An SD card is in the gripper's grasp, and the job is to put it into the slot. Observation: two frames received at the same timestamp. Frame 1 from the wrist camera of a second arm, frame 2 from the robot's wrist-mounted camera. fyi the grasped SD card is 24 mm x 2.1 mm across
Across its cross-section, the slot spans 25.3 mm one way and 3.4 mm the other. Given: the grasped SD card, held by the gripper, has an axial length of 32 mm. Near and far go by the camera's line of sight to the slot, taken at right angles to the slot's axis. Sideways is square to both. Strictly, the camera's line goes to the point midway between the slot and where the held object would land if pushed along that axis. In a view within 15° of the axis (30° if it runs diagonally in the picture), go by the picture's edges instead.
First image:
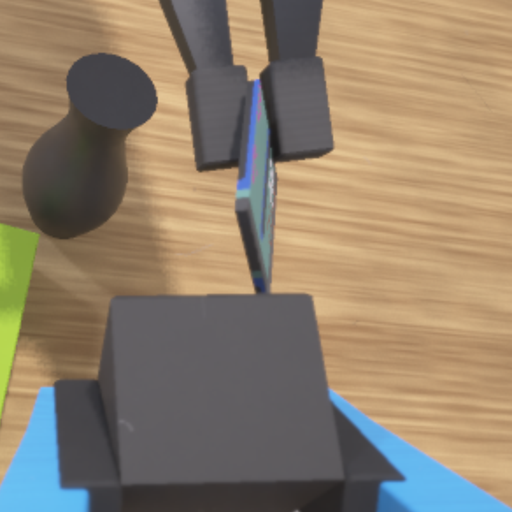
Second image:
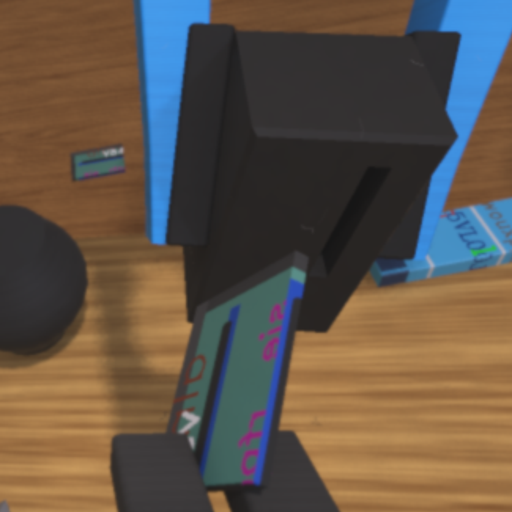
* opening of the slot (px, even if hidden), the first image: [154, 342]
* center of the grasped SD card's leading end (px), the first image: [253, 260]
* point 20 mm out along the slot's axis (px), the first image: [145, 232]
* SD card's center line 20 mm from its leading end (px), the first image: [259, 176]
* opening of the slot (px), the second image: [345, 227]
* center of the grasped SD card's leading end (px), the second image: [246, 283]
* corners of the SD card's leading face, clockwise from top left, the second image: [197, 305], [295, 249], [308, 256], [207, 310]
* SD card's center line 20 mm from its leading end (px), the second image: [220, 405]
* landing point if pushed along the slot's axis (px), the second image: [237, 217]
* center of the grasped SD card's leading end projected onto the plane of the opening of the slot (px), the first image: [264, 338]
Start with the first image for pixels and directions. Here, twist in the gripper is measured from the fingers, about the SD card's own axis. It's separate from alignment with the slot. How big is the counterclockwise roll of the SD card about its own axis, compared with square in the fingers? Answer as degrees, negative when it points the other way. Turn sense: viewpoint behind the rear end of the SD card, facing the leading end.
-19
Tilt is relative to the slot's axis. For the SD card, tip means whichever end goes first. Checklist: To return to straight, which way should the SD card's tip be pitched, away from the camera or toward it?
The tip should be pitched 13° away from the camera.
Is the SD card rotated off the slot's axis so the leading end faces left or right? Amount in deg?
10° left
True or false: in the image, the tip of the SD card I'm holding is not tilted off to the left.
False
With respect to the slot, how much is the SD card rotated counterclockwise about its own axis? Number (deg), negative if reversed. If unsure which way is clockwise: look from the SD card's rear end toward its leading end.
-22
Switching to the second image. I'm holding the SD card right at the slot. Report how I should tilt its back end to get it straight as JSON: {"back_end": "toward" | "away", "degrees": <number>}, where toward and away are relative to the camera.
{"back_end": "toward", "degrees": 4}
